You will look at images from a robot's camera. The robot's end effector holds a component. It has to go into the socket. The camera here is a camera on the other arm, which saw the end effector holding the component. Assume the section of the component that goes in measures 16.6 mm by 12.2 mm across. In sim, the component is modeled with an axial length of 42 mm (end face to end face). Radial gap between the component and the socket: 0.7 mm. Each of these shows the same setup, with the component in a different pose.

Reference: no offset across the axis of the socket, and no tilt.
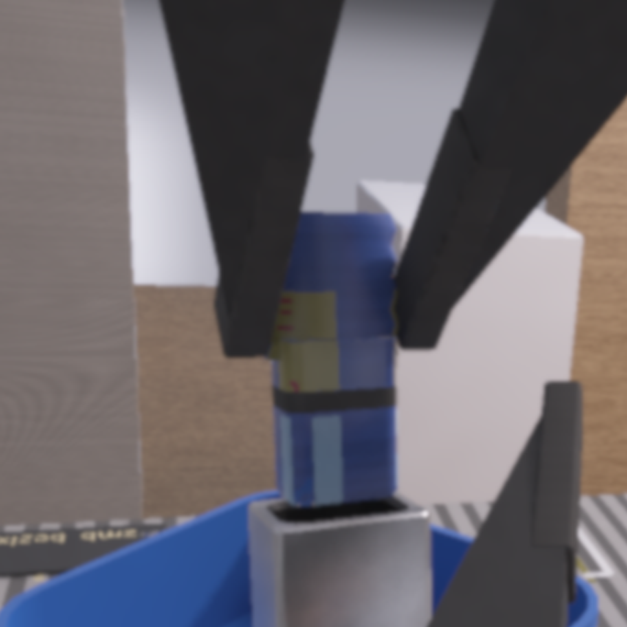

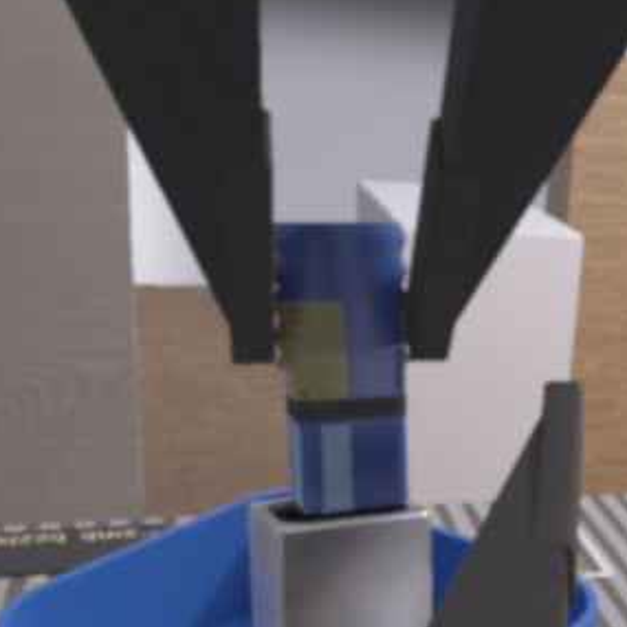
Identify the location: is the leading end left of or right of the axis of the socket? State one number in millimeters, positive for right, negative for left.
1.9

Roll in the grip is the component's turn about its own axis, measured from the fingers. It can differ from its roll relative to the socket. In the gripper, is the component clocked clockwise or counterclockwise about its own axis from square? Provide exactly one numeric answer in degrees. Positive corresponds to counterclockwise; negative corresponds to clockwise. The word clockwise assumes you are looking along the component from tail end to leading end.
7

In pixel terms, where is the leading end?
(350, 500)

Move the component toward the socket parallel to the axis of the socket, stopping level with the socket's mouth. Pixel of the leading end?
(350, 505)

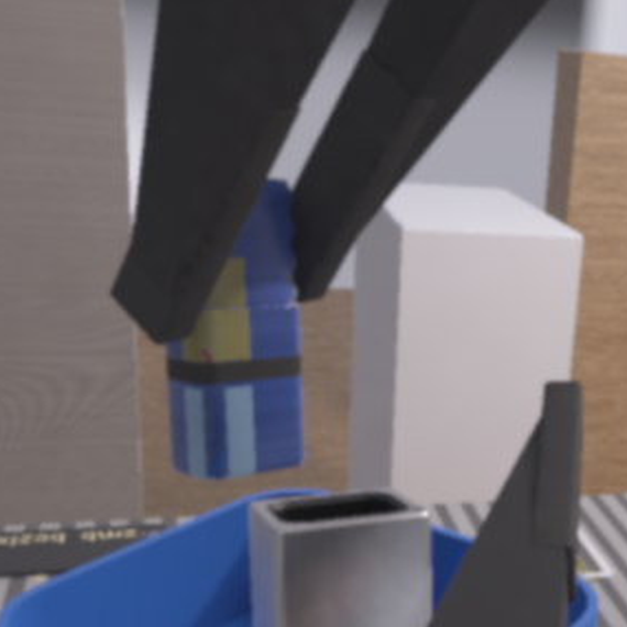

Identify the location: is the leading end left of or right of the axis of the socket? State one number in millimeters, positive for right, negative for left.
-14.0

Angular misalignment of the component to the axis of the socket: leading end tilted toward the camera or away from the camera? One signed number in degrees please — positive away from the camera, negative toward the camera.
0

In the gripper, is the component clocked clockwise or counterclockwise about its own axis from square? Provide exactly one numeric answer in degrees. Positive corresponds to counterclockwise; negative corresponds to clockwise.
-13

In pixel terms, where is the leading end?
(239, 467)

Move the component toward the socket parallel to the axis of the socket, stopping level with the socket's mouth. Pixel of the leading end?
(241, 512)

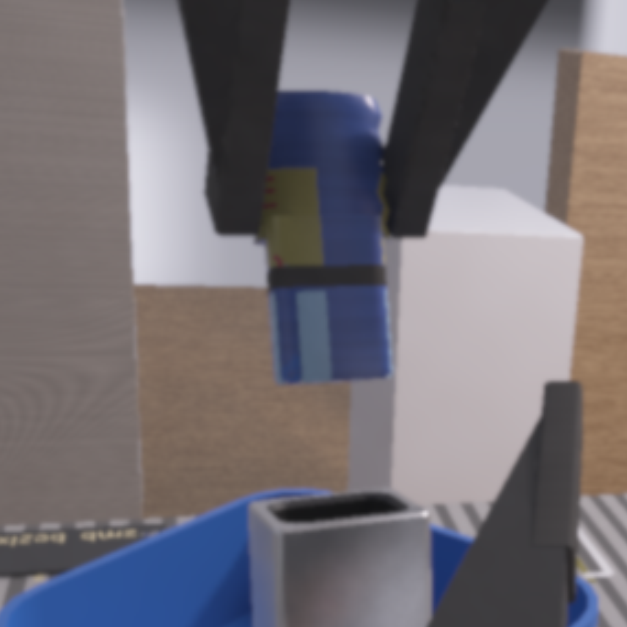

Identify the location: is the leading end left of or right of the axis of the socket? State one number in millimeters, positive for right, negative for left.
-0.1

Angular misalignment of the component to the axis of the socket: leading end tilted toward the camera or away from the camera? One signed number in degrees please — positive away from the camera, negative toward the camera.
-9

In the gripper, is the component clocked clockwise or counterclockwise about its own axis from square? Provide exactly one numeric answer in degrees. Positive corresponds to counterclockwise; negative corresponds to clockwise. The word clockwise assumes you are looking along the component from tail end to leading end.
-9

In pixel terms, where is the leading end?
(333, 381)

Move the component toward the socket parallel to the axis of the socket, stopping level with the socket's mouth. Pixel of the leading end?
(337, 506)
